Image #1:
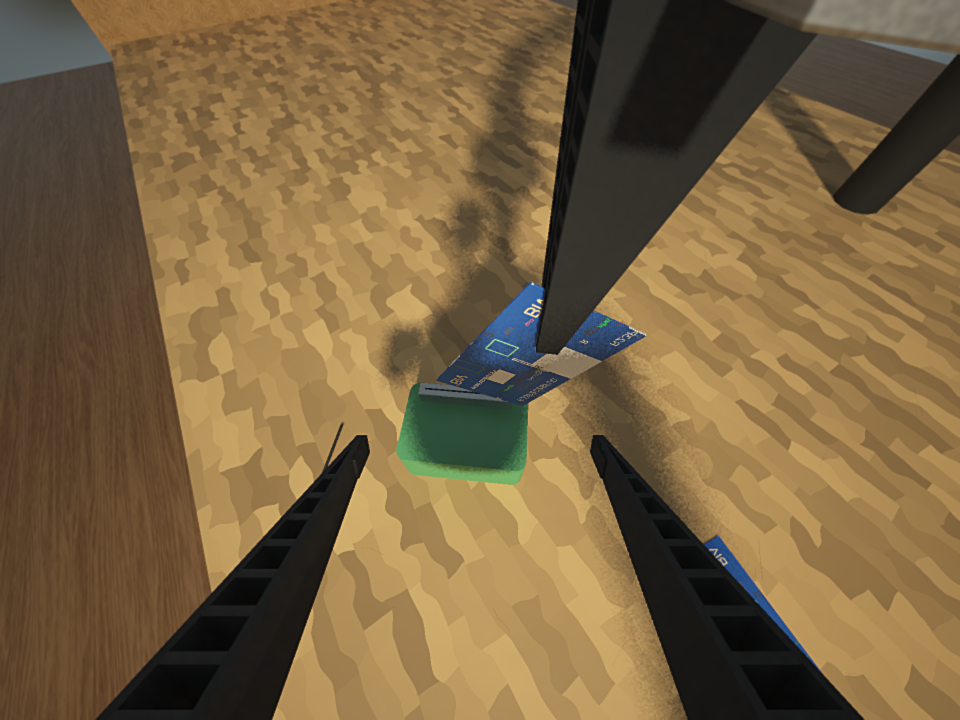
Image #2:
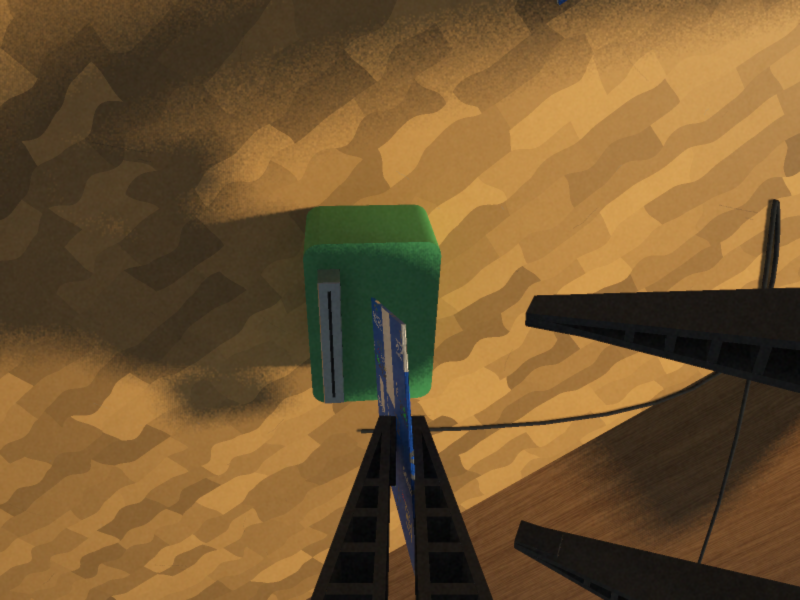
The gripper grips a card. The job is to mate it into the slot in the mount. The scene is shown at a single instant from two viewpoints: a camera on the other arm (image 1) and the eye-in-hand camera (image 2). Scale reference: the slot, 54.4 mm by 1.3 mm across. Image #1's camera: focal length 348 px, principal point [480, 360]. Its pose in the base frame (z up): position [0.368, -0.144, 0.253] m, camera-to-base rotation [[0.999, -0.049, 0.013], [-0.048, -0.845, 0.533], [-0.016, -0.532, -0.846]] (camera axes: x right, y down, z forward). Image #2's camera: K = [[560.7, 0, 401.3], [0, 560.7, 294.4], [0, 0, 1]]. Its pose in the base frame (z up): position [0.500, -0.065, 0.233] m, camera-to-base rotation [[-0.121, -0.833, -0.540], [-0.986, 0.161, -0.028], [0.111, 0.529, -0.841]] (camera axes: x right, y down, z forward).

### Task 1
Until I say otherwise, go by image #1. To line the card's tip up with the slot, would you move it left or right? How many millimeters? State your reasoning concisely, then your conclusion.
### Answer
Tip at [481, 393], slot at [465, 392]
Gap along the axis ≈ 32.5 mm
Pushed straight in, it lands at [482, 416]
Its miss has a component of 14.7 px right
Scale that way ≈ 1.56 px/mm
Offset = 14.7 / 1.56 = 9.4 mm
So: 9.4 mm left

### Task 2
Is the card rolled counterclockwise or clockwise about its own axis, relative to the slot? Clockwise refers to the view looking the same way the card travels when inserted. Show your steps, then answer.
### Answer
Across its tip, its midline runs from [438, 380] to [520, 404]
Matched to the slot, that would run from [438, 379] to [520, 406]
So it's rolled about 2° counterclockwise
So: counterclockwise

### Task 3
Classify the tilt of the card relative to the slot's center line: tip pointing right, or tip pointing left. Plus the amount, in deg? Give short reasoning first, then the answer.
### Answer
Tip at [481, 393]
50 mm back along its center line: [534, 354]
If it were straight, that would be at [480, 340]
The difference has a component of 53.9 px right
At about 2.3 px/mm, that's 53.9 / 2.3 = 23.4 mm
Its back end leans asin(23.4 / 50) = 28° that way, so its tip points left
So: 28° left

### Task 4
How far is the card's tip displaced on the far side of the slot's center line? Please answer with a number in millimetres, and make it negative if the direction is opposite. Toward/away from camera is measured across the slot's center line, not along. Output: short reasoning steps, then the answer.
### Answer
Image #1: tip at [481, 393], slot at [465, 392]
Image #2: tip at [377, 373], slot at [331, 347]
Let g be the gap along the axis, d the offset away from image #1's camera, and s the offset to the right in image #1
s ≈ 9.4 mm
In image #1 it looks -1.8 mm out along the axis: 0.46 g + 0.89 d - 0.04 s = -1.8
In image #2 it looks 9.4 mm out along the axis: 0.61 g + 0.16 d - 0.78 s = 9.4
Solving: g = 32.2 mm, d = -18.3 mm
So: -18.3

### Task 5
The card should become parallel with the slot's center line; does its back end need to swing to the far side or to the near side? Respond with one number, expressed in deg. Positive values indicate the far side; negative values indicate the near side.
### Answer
+6

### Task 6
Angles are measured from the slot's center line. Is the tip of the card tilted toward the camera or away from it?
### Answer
away
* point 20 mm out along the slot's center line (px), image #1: [464, 377]
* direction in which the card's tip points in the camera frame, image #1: [-0.46, 0.42, 0.78]
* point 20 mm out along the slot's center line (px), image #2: [331, 379]
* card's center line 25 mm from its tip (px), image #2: [383, 389]
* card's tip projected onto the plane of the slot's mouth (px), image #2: [371, 321]

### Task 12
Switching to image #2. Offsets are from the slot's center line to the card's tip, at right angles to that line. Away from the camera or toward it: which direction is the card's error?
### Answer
Toward the camera.

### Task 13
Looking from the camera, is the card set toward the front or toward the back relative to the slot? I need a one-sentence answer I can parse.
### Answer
It is set toward the front.
